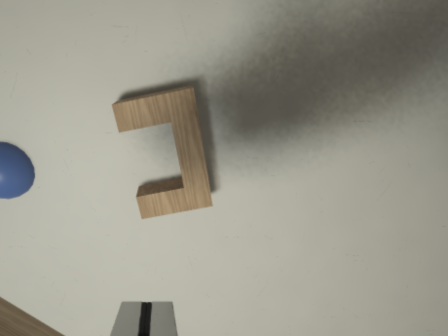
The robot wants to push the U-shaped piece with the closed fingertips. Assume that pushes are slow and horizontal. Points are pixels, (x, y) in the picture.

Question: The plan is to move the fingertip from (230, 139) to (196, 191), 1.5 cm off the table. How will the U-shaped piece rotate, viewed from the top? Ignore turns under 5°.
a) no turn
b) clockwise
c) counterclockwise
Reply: b
